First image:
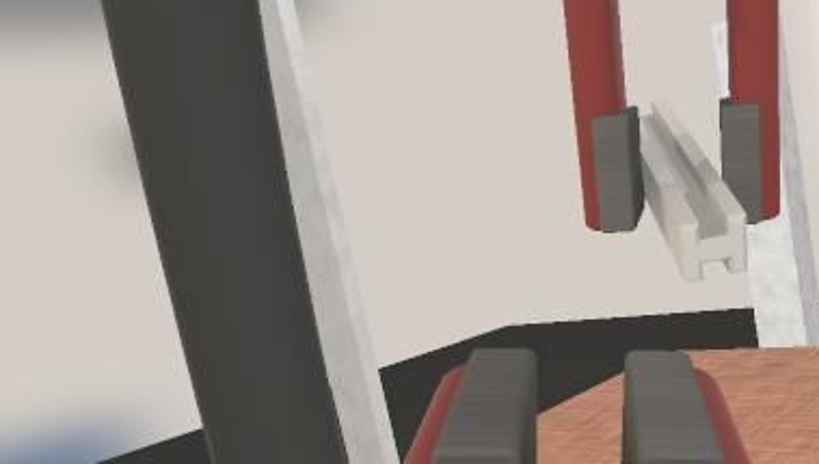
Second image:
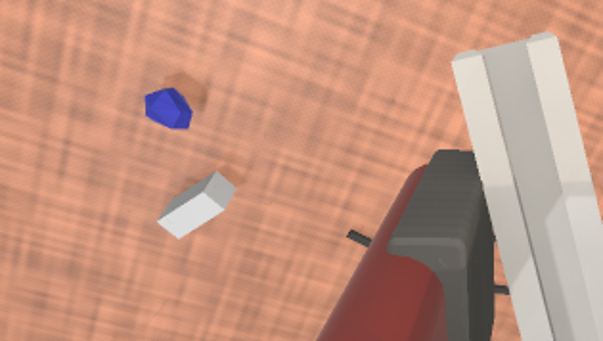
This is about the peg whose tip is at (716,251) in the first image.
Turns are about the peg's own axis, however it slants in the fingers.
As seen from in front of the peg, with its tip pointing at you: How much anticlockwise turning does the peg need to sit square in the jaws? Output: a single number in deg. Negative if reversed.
-1
